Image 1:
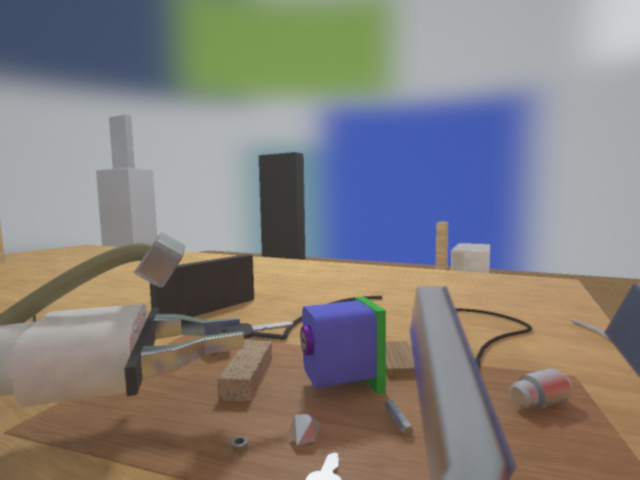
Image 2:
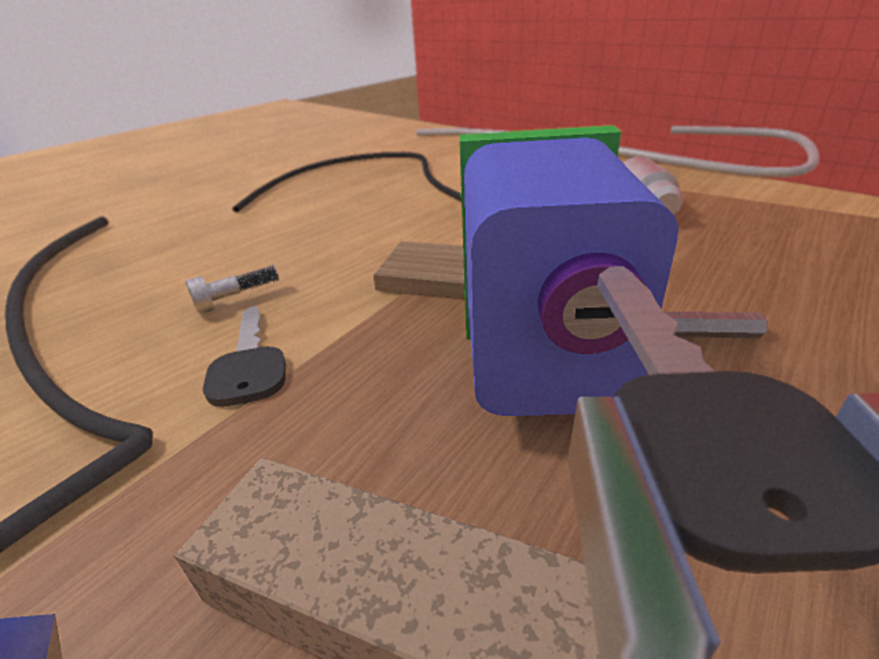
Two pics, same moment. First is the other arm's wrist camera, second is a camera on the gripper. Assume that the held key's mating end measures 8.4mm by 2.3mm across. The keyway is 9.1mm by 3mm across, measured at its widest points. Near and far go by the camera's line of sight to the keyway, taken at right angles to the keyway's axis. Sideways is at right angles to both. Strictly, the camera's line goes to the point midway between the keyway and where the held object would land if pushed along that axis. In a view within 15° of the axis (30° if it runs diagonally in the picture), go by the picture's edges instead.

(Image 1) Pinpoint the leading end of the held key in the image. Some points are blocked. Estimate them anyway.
(292, 324)
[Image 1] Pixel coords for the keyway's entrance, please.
(303, 340)
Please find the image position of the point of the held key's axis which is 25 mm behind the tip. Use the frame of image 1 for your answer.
(261, 328)
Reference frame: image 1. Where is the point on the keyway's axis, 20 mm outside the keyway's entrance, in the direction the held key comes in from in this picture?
(279, 343)
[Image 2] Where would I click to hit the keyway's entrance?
(595, 312)
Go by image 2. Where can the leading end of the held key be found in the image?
(615, 272)
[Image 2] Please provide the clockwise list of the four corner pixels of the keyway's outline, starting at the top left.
(575, 308), (617, 306), (615, 317), (574, 319)
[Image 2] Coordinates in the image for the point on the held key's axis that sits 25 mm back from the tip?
(667, 349)
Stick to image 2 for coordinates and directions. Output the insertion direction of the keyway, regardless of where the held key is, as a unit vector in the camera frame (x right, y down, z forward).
[0.02, -0.57, 0.82]
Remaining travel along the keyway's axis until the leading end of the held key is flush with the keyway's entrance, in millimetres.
8.9 mm
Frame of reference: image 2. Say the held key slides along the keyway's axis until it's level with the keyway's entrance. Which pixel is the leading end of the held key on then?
(603, 251)
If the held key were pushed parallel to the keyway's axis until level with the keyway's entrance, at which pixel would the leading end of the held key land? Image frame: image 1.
(303, 323)
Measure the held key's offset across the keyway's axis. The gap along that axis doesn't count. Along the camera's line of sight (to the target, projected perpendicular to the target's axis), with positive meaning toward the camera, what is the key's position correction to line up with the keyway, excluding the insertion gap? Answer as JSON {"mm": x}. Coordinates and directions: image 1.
{"mm": -5.2}
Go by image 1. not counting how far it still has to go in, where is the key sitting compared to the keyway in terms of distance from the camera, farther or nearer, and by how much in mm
nearer, 5.2 mm
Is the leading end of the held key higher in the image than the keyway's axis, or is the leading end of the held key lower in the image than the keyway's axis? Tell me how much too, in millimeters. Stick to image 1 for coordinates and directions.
14.1 mm higher
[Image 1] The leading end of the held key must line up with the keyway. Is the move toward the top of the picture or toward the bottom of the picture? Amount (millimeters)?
14.1 mm down
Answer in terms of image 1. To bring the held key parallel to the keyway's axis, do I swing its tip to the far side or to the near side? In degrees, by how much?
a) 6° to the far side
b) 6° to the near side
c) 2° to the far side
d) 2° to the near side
d
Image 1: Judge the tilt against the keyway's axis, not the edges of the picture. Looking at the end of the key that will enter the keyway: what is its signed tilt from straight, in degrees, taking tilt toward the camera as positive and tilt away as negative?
-2°
